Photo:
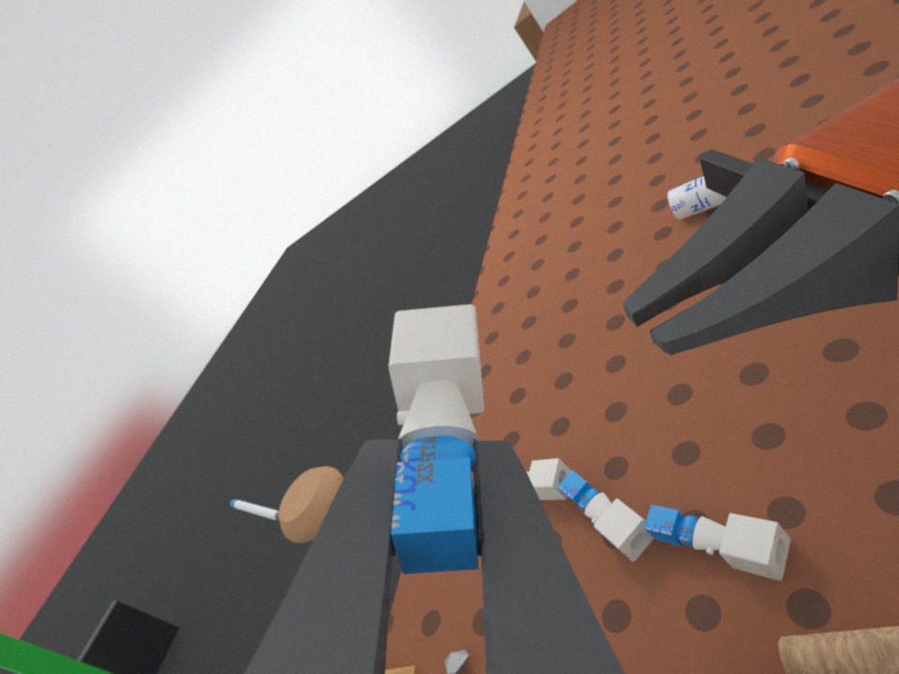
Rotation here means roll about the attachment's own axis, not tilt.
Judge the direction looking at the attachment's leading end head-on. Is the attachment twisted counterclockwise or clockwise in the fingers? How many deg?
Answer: clockwise, 7 deg
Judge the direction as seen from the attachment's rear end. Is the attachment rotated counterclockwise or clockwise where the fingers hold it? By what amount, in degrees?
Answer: counterclockwise, 7 deg
